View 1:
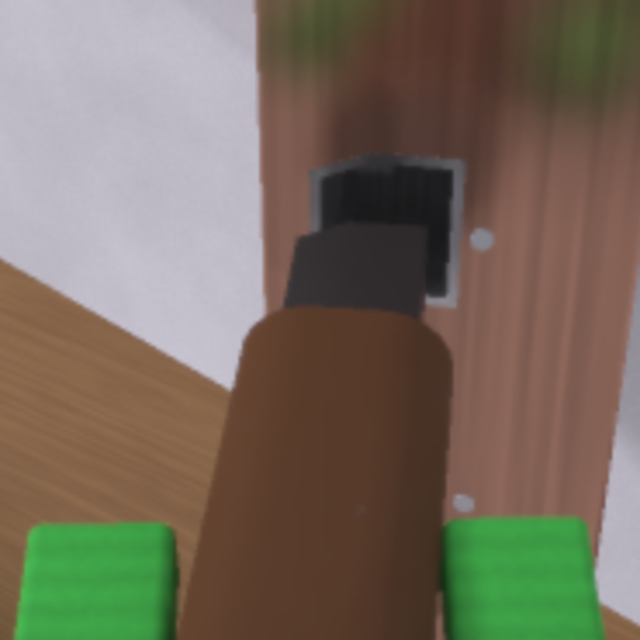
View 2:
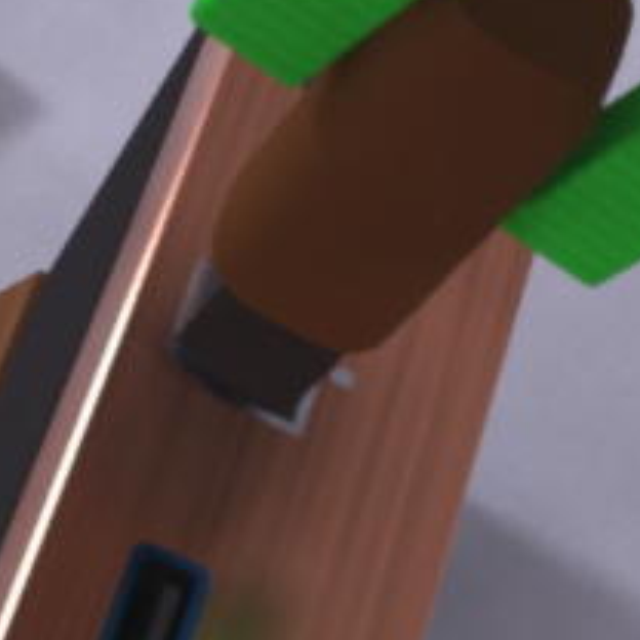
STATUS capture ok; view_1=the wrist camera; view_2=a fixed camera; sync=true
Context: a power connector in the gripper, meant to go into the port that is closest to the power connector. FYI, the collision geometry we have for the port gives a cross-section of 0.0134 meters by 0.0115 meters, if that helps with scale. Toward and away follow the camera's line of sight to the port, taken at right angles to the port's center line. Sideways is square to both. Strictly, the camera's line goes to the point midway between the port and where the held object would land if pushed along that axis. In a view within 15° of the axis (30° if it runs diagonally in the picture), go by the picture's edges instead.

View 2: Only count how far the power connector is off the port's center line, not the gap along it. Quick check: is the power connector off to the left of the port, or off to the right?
It's off to the left.
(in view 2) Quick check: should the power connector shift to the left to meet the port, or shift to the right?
It should shift to the right.
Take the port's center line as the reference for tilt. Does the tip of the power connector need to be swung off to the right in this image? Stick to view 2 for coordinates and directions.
Yes.
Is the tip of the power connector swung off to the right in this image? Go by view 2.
No.
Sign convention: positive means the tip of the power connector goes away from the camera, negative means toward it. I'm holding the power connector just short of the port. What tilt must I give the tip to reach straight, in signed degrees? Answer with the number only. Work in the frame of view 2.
-3
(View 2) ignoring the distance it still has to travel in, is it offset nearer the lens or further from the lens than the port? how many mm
nearer the lens, 2.9 mm
